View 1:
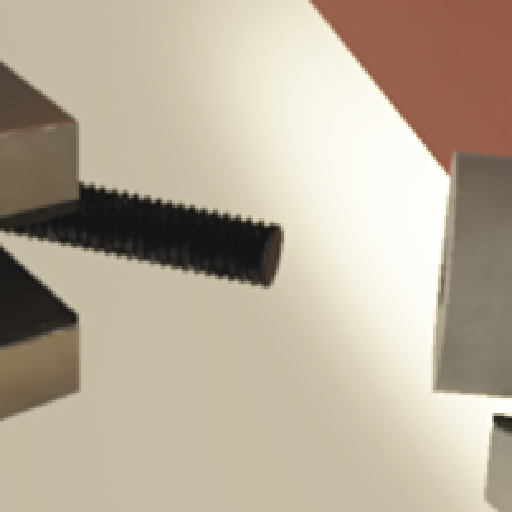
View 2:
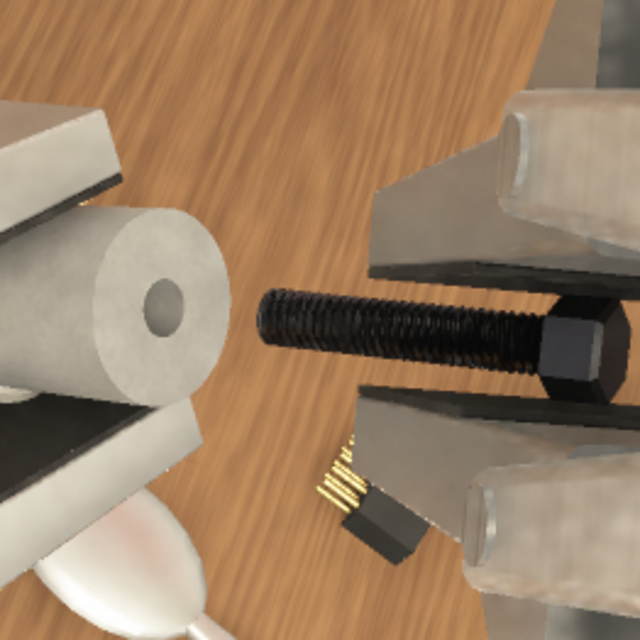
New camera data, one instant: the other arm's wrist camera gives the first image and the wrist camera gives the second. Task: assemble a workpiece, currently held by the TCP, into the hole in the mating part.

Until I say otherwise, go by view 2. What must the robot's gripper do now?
Swing the workpiece's tail end 11.6° toward the viewer, pivoting on its tip. Then guide it straight in.
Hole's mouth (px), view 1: (443, 272)
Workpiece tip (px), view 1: (274, 256)
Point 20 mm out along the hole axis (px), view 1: (167, 246)
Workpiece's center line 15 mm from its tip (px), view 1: (77, 214)
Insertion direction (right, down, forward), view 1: [1.00, 0.09, 0.04]
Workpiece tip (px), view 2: (269, 316)
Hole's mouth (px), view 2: (164, 308)
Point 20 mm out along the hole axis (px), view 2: (341, 323)
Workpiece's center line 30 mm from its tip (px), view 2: (611, 352)
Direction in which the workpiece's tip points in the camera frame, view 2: [-0.87, -0.13, 0.47]
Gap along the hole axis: 12.3 mm
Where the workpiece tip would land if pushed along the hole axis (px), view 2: (164, 307)
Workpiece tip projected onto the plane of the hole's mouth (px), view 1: (443, 272)
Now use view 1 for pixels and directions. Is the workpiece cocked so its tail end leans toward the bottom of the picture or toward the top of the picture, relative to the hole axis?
Up
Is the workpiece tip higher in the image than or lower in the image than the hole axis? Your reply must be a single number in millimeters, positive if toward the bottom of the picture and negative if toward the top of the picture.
0.0
